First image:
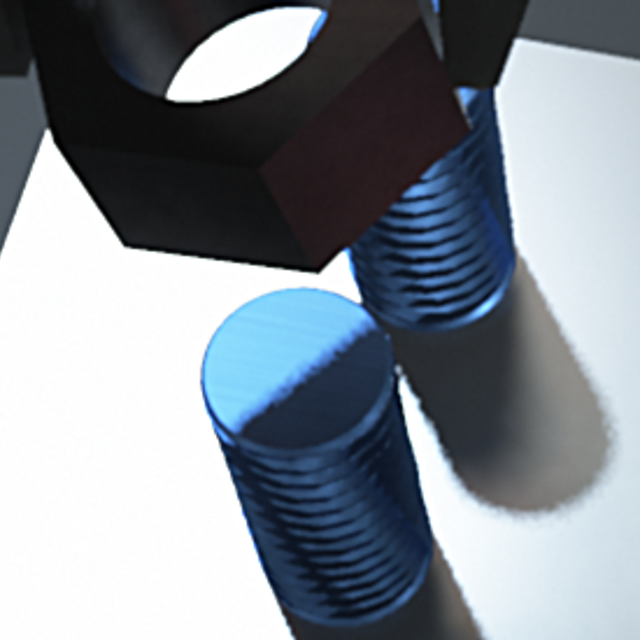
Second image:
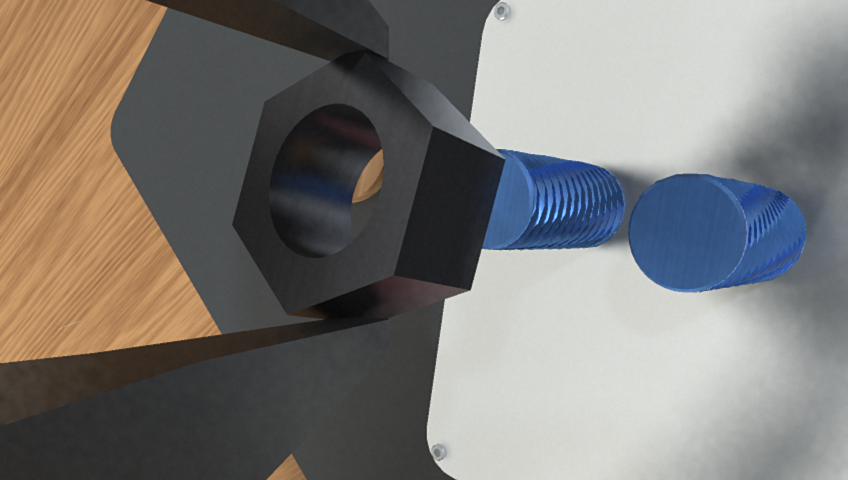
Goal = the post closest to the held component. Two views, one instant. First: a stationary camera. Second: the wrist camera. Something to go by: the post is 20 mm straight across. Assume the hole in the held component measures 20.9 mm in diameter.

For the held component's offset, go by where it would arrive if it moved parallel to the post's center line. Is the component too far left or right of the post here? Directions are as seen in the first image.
right

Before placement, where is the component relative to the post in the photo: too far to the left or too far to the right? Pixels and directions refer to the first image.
It's too far to the right.

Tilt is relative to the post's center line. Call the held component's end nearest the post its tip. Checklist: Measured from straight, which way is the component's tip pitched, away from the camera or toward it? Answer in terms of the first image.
The tip is pitched 3° toward the camera.

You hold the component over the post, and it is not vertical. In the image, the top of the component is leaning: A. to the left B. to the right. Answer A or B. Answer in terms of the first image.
A

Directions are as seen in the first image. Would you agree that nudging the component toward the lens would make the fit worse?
No

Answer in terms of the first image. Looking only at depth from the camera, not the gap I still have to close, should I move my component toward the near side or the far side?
Toward the near side.
